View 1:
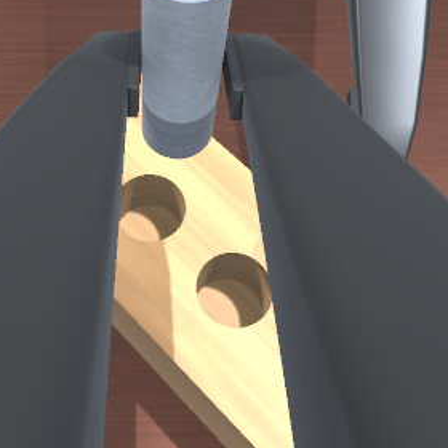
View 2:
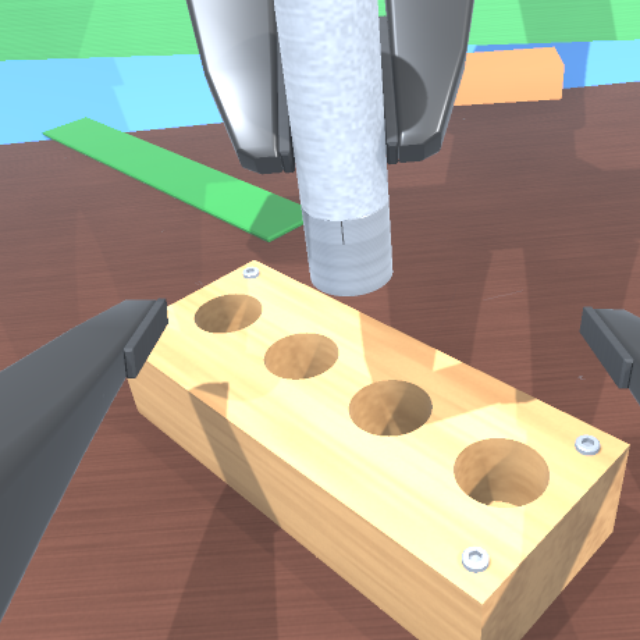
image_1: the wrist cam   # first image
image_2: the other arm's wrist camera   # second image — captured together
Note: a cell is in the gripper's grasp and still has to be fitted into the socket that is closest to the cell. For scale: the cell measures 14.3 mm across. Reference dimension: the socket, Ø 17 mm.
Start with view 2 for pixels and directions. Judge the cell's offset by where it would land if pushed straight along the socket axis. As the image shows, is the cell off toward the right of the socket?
No
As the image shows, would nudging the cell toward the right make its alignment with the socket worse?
No
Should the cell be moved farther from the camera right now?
Yes
